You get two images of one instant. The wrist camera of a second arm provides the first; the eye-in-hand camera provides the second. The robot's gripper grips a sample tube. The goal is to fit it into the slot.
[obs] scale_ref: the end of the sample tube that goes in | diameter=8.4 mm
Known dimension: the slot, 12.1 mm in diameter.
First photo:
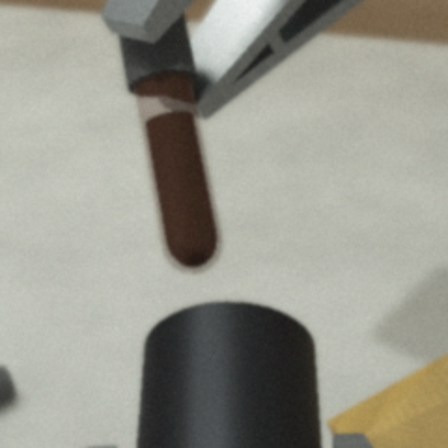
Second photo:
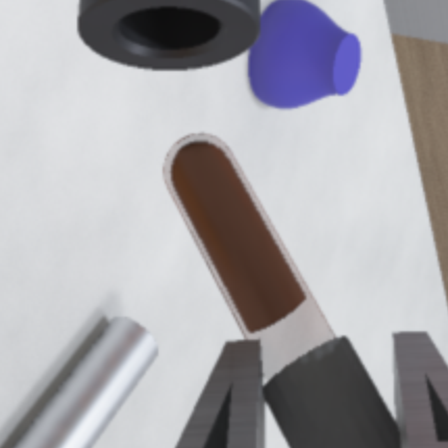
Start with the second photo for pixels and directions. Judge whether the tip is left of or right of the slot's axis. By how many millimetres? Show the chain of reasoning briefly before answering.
Tip at (183, 140), slot at (169, 33)
Gap along the axis ≈ 11.7 mm
Pushed straight in, it lands at (185, 48)
Its miss has a component of 16.0 px right
Scale that way ≈ 8.38 px/mm
Offset = 16.0 / 8.38 = 1.9 mm
So: Right, 1.9 mm

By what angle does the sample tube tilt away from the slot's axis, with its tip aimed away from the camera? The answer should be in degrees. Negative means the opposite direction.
3

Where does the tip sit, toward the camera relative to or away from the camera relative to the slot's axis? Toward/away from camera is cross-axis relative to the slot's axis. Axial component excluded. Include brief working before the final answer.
The second photo: tip at (183, 140), slot at (169, 33)
The first photo: tip at (198, 272), slot at (229, 348)
Let g be the gap along the axis, d the offset away from the second photo's camera, and s the offset to the right in the second photo
s ≈ 1.9 mm
In the second photo it looks 12.2 mm out along the axis: 0.89 g + 0.45 d = 12.2
In the first photo it looks -4.3 mm across the axis (right is positive): -0.85 d - 0.53 s = -4.3
Solving: g = 11.7 mm, d = 3.9 mm
So: Away

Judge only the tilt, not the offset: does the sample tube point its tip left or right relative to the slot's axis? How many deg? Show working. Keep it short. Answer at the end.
Tip at (183, 140)
30 mm back along its center line: (314, 382)
If it were straight, that would be at (178, 425)
The difference has a component of 135.7 px right
At about 9.86 px/mm, that's 135.7 / 9.86 = 13.8 mm
Its rear end leans asin(13.8 / 30) = 27° that way, so its tip points left
So: Left, 27 degrees
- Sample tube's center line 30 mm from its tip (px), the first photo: (160, 71)
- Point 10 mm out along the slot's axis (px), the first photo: (229, 281)
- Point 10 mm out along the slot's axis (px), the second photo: (167, 113)
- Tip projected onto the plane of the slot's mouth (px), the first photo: (195, 349)
